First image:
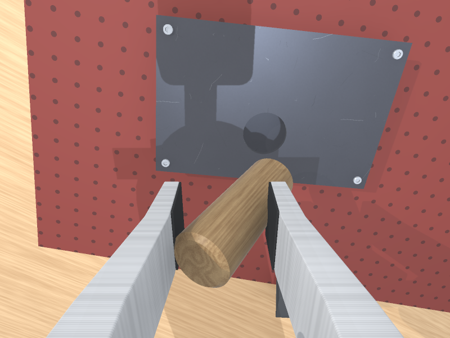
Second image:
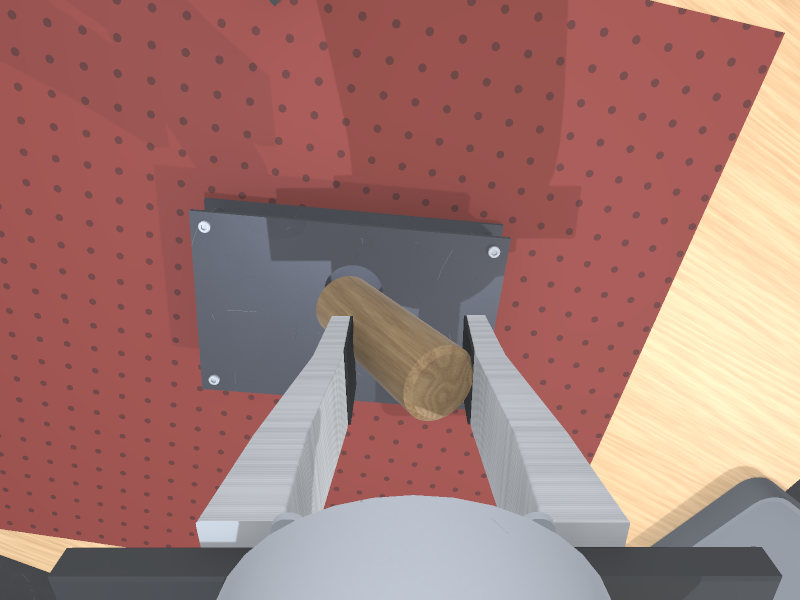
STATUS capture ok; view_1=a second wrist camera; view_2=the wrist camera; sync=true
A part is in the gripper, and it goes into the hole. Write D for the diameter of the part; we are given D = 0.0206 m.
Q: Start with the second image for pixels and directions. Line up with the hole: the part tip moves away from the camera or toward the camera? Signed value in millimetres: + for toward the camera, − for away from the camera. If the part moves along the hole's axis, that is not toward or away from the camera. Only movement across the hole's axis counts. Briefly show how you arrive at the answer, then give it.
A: The second image: tip at (343, 304), hole at (353, 292)
The first image: tip at (272, 178), hole at (264, 133)
Let g be the gap along the axis, d the offset away from the second image's camera, and s the offset to the right in the second image
s ≈ -2.5 mm
In the second image it looks 4.4 mm out along the axis: 0.42 g + 0.91 d + 0.01 s = 4.4
In the first image it looks 19.7 mm out along the axis: 0.35 g - 0.76 d - 0.54 s = 19.7
Solving: g = 31.5 mm, d = -9.7 mm
Answer: -9.7
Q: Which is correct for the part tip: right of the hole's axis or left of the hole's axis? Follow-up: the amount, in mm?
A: left, 2.5 mm
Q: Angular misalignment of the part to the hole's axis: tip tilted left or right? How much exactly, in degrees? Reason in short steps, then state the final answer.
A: Tip at (343, 304)
50 mm back along its center line: (422, 369)
If it were straight, that would be at (323, 391)
The difference has a component of 93.0 px right
At about 3.96 px/mm, that's 93.0 / 3.96 = 23.5 mm
Its back end leans asin(23.5 / 50) = 28° that way, so its tip points left
Answer: left, 28°
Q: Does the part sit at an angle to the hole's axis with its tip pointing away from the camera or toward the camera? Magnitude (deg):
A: away, 10°
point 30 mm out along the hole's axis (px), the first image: (272, 156)
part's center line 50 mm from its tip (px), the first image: (214, 244)
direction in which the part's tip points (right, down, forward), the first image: [0.49, -0.41, 0.77]
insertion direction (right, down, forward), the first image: [0.00, -0.43, 0.90]
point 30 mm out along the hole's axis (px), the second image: (346, 328)
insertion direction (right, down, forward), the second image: [0.01, -0.42, 0.91]
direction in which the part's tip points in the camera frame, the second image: [-0.49, -0.33, 0.81]
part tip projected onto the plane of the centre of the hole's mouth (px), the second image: (351, 268)
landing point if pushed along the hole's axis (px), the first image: (263, 151)
